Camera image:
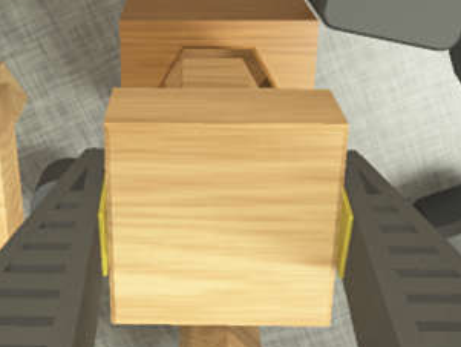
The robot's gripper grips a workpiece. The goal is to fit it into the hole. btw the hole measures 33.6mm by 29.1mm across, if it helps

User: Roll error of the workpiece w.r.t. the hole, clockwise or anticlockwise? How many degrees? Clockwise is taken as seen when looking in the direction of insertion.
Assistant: 0°
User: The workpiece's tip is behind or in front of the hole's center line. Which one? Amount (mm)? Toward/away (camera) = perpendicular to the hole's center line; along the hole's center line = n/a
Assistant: in front, 0.6 mm
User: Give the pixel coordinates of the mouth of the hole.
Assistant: [216, 104]
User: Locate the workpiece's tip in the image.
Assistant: [211, 105]
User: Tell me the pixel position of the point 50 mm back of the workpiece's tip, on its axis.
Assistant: [220, 202]
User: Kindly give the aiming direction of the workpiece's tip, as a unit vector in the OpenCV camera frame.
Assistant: [0.03, -0.36, 0.93]
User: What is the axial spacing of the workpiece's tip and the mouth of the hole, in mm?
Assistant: 1.8 mm
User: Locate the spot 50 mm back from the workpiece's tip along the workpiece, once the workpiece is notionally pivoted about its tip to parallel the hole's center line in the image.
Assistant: [220, 202]
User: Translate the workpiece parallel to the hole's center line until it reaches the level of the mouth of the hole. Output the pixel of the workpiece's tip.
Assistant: [211, 103]
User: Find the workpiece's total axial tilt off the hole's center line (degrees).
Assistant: 0°
